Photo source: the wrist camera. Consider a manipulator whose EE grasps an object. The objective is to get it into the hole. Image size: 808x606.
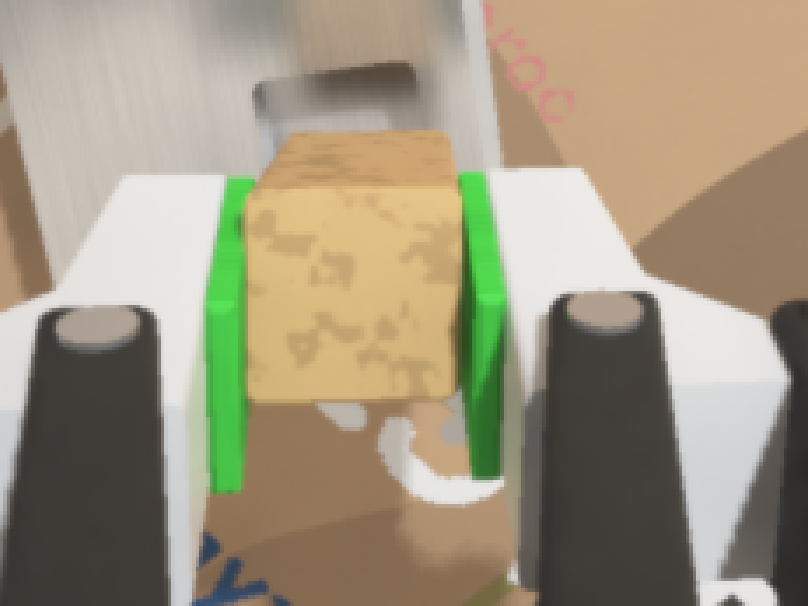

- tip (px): (368, 211)
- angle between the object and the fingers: 16.6 deg
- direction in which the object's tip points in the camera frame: [-0.12, -0.02, 0.99]
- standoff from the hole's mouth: 9.7 mm
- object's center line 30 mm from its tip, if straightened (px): (372, 397)
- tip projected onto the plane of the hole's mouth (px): (367, 165)
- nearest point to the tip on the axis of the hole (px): (343, 189)
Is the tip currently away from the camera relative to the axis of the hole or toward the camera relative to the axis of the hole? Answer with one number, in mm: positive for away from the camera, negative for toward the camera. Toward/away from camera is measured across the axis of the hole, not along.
2.3
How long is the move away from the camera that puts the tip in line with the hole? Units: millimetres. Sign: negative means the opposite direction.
-2.3
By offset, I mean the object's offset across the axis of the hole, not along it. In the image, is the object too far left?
No
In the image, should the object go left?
Yes
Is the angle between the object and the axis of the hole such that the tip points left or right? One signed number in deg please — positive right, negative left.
2.1
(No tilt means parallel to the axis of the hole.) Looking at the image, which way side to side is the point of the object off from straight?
Right
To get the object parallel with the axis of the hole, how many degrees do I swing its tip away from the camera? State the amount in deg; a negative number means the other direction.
-17.5
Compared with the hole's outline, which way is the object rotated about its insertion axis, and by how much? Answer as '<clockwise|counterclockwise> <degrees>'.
clockwise 8.4
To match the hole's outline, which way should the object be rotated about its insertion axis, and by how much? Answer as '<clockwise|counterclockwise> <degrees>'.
counterclockwise 8.4
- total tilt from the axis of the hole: 17.6 deg
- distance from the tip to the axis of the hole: 3.1 mm
